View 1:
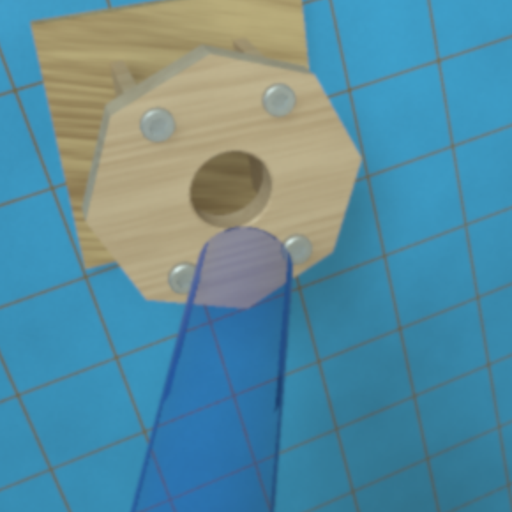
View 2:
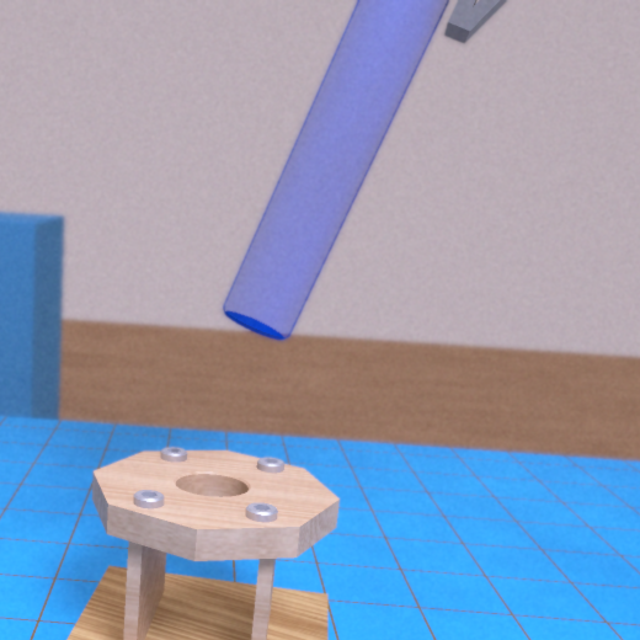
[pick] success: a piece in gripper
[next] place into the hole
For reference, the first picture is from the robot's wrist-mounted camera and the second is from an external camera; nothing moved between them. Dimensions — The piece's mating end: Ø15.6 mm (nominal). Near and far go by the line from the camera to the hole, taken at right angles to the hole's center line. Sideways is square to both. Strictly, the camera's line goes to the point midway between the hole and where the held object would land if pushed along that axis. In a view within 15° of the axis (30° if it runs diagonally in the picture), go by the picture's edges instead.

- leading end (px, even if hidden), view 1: x=245, y=266
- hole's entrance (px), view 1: x=232, y=191
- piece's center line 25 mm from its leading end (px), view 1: x=230, y=354
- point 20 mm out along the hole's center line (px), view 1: x=259, y=234
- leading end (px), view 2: x=254, y=325
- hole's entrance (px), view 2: x=212, y=483
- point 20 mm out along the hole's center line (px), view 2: x=218, y=398
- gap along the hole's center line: 37.5 mm
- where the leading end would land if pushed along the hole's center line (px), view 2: x=239, y=493
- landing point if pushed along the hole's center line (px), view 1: x=196, y=178
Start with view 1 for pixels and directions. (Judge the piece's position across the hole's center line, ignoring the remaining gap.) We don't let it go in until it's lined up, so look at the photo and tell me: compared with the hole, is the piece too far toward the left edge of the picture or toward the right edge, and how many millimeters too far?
Toward the left edge, 4.8 mm
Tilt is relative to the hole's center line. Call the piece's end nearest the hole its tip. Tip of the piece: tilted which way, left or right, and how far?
17.8° to the right
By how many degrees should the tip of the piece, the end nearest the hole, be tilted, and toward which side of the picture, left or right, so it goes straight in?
17.8° to the left
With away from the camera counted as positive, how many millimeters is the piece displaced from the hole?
-6.4 mm
